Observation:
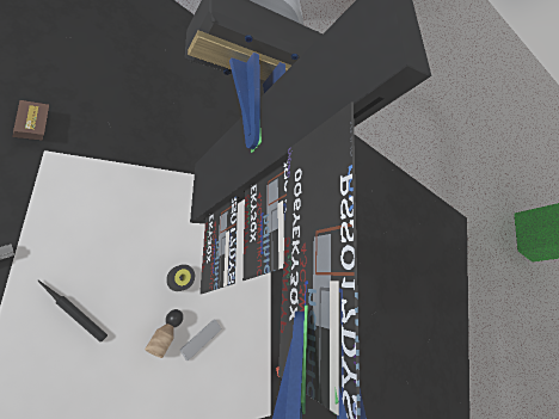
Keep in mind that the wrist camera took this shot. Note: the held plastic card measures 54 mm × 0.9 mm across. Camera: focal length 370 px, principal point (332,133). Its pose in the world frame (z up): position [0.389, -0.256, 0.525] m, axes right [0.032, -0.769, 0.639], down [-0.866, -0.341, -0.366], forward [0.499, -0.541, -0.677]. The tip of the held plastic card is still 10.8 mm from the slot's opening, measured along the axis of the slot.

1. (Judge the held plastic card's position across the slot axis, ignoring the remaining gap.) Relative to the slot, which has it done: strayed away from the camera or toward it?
toward

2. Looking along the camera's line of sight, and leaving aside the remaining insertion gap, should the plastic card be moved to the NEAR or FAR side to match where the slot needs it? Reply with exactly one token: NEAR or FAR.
FAR

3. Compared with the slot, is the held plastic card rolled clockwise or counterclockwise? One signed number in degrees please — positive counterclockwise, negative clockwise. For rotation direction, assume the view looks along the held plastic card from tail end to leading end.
10

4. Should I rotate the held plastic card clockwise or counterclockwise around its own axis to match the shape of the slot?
Clockwise

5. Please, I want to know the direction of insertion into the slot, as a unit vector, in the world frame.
[0.99, 0.12, -0.04]

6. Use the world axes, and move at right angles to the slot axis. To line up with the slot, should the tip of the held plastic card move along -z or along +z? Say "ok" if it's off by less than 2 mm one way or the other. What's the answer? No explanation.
-z

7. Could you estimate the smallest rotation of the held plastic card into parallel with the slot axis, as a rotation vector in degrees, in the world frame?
[-1, 8, -1]

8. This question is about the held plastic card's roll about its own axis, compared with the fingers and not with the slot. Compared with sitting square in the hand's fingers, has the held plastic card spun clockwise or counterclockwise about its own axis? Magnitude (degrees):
Clockwise, 26°

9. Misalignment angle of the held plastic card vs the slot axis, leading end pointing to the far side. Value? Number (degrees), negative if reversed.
-7

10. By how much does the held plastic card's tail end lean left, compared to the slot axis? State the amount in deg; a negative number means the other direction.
5

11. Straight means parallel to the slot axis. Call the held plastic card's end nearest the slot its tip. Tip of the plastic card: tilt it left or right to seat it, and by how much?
Left by 5°

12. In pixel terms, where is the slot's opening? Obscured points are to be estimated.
(338,127)

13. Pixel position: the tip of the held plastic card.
(315,128)

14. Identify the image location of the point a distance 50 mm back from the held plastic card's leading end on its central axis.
(313,268)

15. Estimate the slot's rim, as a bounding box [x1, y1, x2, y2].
[301, 96, 384, 152]

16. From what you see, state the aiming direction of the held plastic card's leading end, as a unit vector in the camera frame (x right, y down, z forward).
[0.00, -0.94, 0.35]

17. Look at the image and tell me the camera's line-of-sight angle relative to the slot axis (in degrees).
62°

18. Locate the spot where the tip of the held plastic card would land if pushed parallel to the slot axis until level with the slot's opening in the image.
(314,104)

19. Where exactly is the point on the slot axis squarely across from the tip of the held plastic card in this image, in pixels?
(340,149)

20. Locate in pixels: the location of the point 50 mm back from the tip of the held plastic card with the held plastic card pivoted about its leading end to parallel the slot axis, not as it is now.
(326,266)
